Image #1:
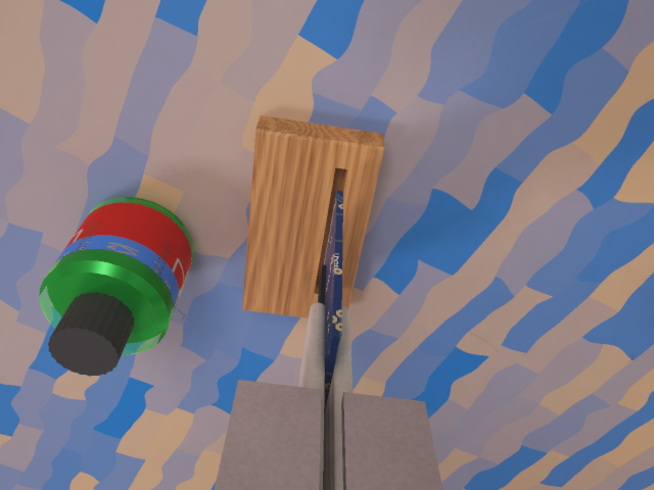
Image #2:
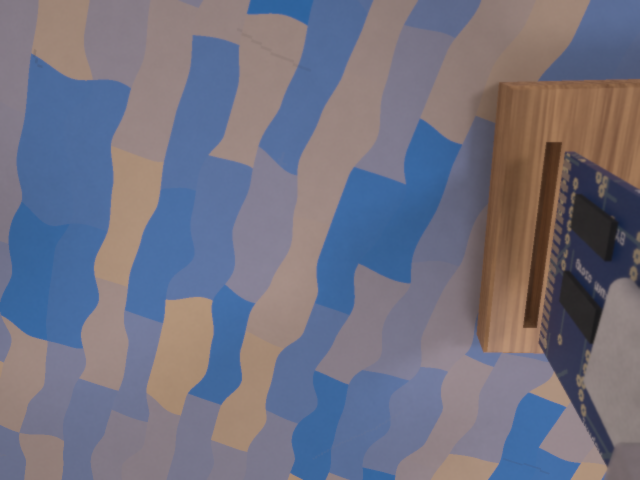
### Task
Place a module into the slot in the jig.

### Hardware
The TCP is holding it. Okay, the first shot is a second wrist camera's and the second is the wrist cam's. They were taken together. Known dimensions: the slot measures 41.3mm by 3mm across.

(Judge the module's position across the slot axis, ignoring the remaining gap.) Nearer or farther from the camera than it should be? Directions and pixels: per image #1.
farther
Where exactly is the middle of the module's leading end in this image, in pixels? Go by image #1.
(328, 256)
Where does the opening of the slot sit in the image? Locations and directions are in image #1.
(329, 236)
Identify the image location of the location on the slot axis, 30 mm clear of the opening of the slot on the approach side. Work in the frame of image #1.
(325, 312)
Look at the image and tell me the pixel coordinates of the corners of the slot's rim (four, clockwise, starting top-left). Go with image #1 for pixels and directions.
(335, 167), (347, 169), (324, 294), (313, 293)
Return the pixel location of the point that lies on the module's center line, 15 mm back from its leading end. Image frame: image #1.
(326, 295)
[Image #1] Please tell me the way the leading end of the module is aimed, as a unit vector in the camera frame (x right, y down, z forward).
[0.03, -0.59, 0.81]
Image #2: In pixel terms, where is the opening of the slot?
(541, 241)
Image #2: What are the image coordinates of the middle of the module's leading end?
(554, 253)
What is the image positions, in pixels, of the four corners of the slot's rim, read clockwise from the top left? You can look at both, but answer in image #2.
(546, 142), (562, 141), (536, 328), (522, 327)
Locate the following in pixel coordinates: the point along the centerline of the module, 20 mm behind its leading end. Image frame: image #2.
(596, 302)
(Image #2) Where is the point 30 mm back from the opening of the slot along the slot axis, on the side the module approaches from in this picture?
(600, 312)
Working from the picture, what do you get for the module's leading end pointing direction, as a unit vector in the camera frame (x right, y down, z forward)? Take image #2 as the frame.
[0.08, -0.36, 0.93]
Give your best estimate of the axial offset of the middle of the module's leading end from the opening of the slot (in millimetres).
8.2 mm
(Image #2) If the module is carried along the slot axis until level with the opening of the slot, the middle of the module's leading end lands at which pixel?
(541, 238)
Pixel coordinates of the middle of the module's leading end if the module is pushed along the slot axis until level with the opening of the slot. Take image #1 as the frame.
(329, 238)
